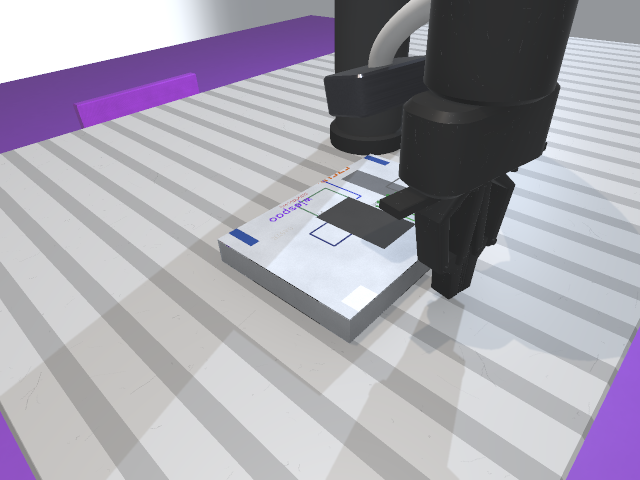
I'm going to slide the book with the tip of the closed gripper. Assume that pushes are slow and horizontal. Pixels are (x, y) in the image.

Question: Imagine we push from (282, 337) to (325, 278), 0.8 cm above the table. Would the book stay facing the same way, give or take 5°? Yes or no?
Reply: Yes
